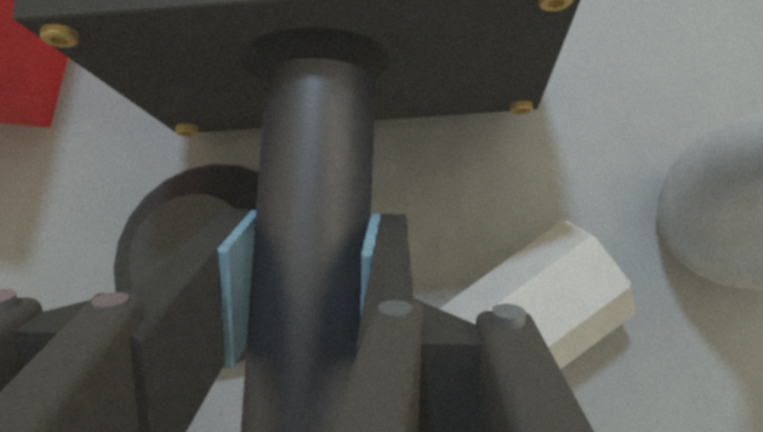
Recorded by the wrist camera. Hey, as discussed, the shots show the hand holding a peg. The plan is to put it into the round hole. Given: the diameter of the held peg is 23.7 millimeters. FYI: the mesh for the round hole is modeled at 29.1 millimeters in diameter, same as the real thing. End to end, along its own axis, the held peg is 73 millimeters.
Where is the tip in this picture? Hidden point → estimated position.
(321, 78)
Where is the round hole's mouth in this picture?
(316, 62)
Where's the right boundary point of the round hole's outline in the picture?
(382, 62)
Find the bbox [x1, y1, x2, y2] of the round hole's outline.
[249, 32, 382, 86]
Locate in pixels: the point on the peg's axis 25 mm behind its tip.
(315, 191)
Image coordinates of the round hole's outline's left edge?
(249, 61)
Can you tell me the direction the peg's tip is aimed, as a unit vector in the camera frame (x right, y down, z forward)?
[0.03, -0.99, 0.17]
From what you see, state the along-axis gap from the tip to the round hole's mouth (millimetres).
4.7
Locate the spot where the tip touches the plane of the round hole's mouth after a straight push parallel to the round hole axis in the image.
(321, 58)
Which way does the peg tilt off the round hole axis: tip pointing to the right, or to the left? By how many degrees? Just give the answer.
4° right
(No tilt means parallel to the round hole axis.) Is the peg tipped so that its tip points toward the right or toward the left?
Its tip points toward the right.
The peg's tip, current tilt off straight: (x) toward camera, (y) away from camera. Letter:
x
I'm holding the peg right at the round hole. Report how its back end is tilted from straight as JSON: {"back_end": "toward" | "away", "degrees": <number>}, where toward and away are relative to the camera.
{"back_end": "away", "degrees": 3}
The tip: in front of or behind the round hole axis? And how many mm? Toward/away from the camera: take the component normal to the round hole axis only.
1.9 mm in front
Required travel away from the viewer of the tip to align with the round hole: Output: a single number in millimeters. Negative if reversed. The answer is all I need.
+1.9
